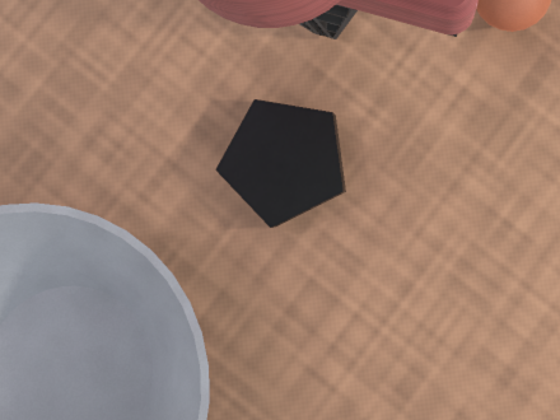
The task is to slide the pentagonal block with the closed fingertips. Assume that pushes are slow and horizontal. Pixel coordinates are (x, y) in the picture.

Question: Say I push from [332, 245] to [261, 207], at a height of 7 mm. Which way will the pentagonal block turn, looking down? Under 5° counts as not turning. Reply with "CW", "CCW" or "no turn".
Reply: CW
